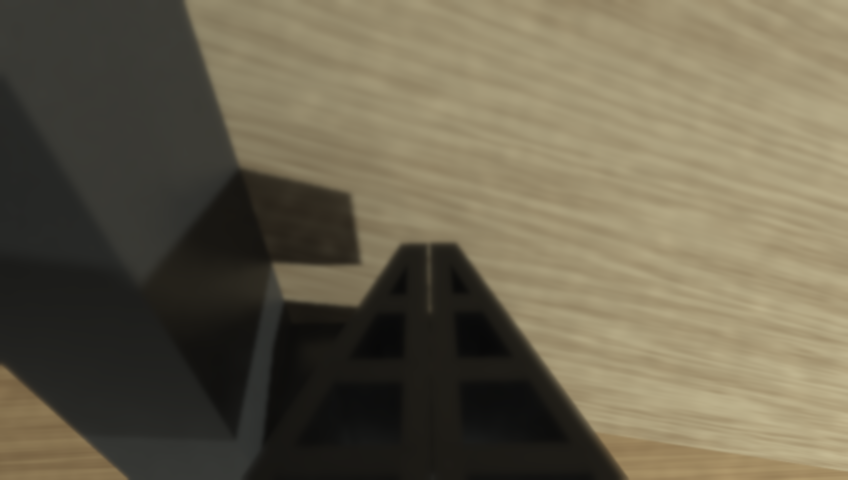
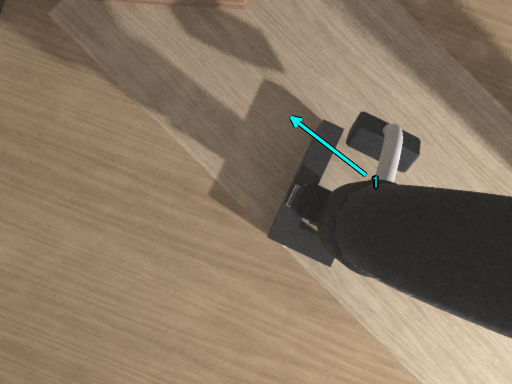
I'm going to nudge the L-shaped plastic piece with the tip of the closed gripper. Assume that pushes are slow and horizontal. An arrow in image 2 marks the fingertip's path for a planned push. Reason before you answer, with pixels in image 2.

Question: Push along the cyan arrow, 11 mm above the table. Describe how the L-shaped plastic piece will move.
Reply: Center of mass: [306, 199]
Path: [364, 174] to [292, 118]
Looking along the push, its line passes 57 mm right of the center of mass.
Pushing on the right turns it counterclockwise.
Answer: It slides, and turns counterclockwise by about 35° (seen from above).
